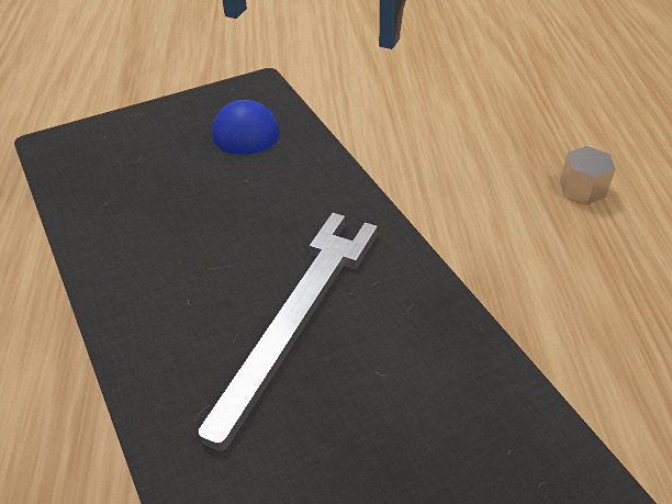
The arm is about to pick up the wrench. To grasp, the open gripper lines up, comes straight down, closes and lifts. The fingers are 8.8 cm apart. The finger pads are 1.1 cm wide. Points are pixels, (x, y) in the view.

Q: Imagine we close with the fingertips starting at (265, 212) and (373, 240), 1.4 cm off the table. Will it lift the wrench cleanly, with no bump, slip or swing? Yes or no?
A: No
